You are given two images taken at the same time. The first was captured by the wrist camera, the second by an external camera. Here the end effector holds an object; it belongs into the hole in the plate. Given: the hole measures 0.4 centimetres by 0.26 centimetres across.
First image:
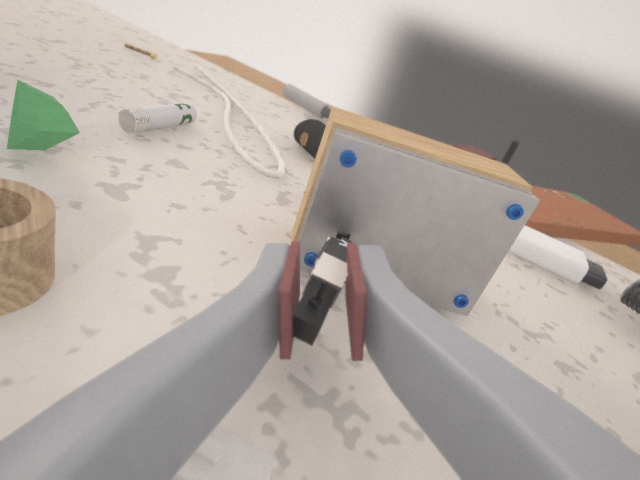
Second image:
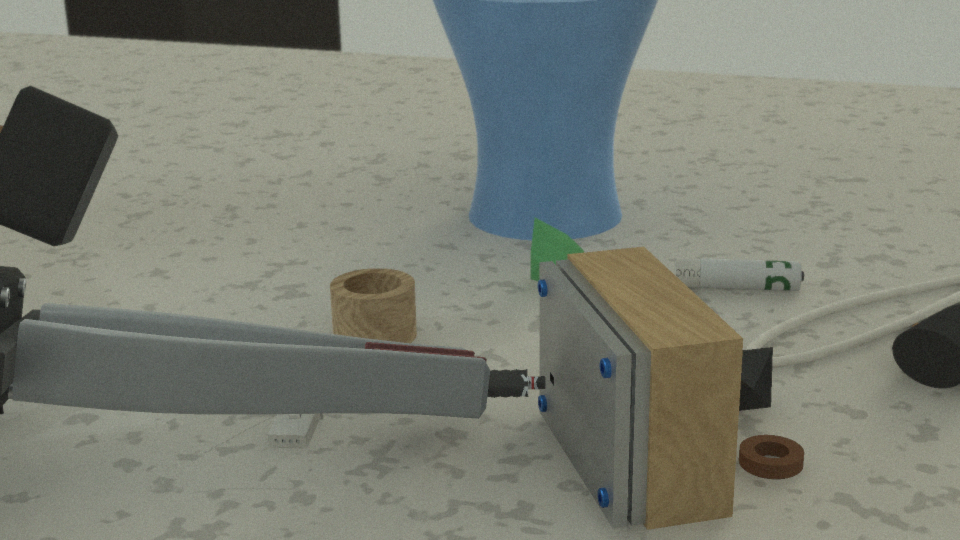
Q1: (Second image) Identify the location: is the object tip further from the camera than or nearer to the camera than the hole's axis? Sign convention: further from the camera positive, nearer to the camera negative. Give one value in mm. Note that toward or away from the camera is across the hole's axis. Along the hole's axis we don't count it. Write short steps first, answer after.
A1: The second image: tip at (545, 382), hole at (551, 378)
The first image: tip at (346, 241), hole at (343, 236)
Let g be the gap along the axis, d the offset away from the second image's camera, and s the offset downward in the second image
s ≈ 0.8 mm
In the second image it looks 1.9 mm out along the axis: 0.97 g + 0.26 d = 1.9
In the first image it looks 0.9 mm across the axis (right is positive): -1.0 d + 0.08 s = 0.9
Solving: g = 2.2 mm, d = -0.8 mm
Answer: -0.8
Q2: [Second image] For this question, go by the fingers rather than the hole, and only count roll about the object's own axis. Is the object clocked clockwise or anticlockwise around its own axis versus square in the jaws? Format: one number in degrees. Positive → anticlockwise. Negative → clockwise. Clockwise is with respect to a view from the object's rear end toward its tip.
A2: -20
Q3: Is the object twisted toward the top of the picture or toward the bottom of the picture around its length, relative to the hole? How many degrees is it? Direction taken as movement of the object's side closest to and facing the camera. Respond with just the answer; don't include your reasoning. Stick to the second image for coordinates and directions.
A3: 3° down
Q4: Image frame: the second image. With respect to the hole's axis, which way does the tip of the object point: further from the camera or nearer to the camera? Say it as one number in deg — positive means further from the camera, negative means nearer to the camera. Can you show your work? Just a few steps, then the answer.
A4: If it were straight, the object would be seen about 75° from end-on
It's seen about 89° from end-on
Its rear end leans 89 - 75 = 14° further from the camera, so its tip points nearer to the camera
Answer: -14
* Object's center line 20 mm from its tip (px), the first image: (330, 272)
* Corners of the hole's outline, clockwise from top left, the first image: (338, 231), (350, 234), (347, 241), (335, 238)
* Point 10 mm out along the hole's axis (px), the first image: (344, 252)
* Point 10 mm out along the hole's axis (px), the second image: (516, 383)
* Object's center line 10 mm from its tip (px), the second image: (508, 383)
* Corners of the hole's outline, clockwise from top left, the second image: (549, 371), (554, 377), (554, 386), (549, 380)
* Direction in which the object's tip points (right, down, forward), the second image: [1.00, -0.02, -0.03]
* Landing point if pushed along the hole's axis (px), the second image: (553, 381)
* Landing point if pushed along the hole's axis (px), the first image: (346, 238)
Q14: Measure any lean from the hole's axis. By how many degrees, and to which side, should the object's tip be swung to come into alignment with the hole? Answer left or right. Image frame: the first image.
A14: 14 degrees, left
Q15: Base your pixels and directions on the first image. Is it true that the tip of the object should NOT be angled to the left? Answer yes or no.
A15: no
